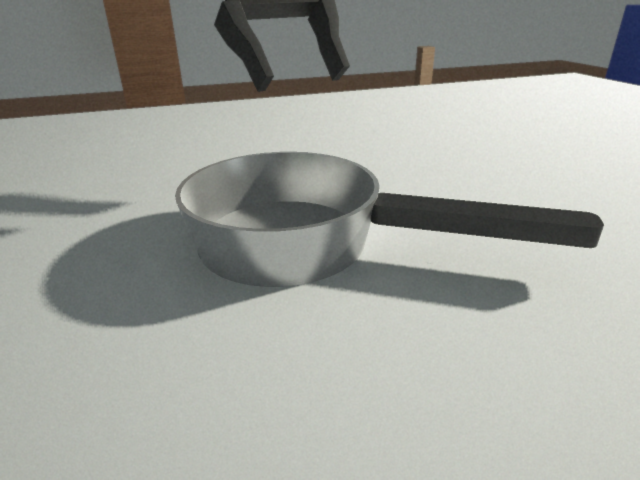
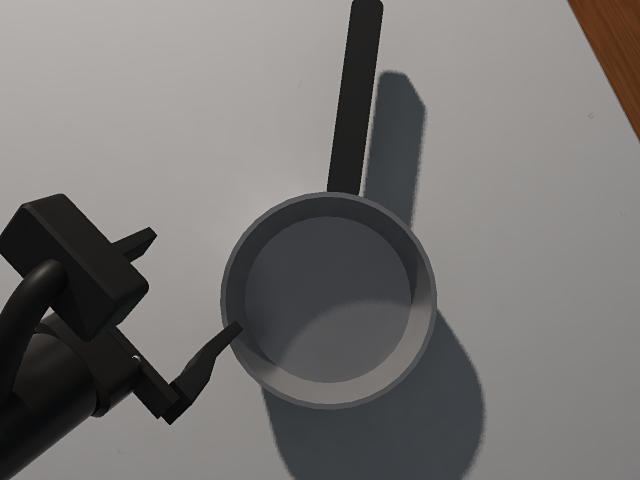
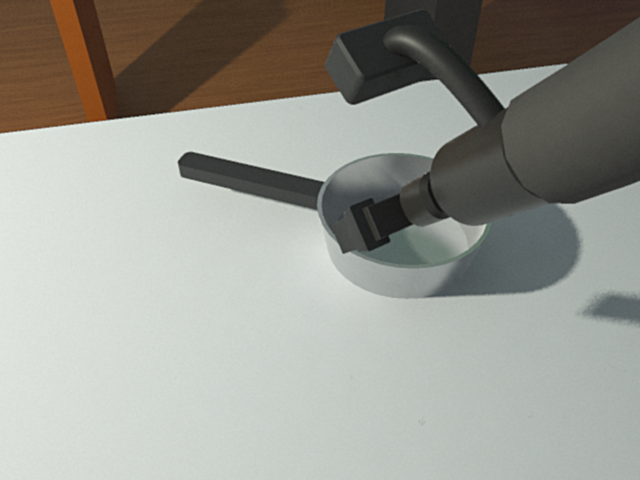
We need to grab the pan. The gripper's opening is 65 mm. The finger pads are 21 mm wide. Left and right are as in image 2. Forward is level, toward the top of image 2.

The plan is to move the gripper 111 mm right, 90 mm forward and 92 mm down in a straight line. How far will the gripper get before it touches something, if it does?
About 131 mm
